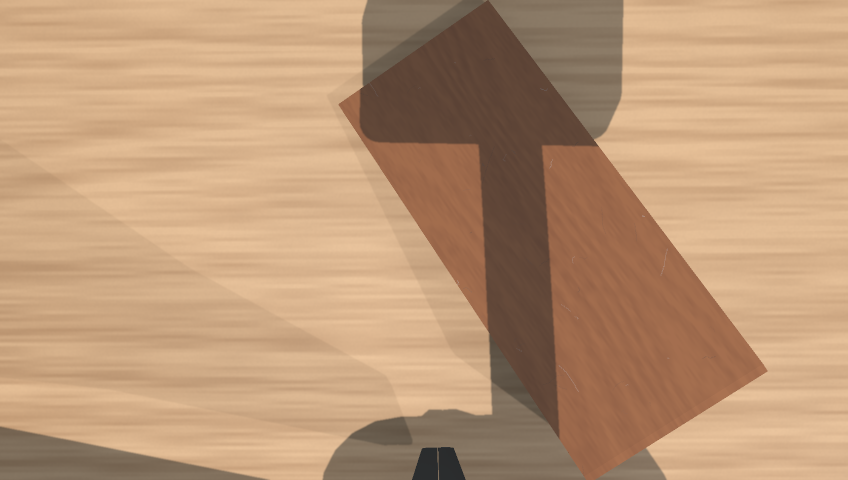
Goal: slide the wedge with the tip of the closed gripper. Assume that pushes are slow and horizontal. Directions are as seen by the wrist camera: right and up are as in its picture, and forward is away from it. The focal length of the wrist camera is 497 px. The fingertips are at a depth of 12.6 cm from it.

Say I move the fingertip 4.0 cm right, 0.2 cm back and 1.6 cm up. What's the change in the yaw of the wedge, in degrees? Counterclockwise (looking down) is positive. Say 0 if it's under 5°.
18
